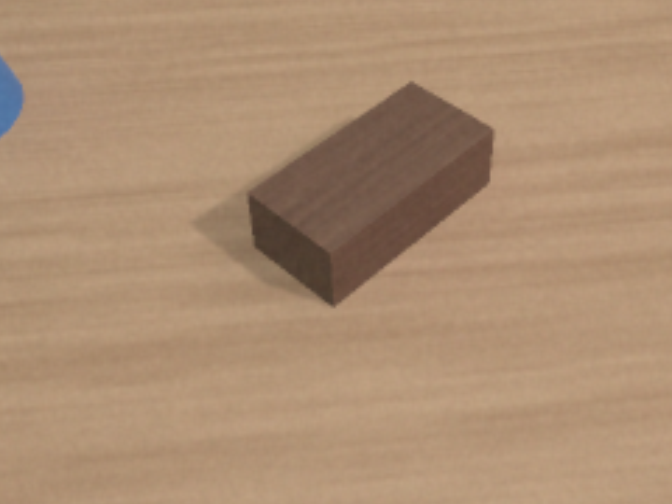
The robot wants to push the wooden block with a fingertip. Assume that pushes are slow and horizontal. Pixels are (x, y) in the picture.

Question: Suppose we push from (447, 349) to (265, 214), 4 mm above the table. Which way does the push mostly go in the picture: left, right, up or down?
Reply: left

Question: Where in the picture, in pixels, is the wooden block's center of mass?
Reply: (374, 187)

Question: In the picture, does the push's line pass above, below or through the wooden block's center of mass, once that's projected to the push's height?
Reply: Below it

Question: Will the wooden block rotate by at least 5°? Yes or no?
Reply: Yes
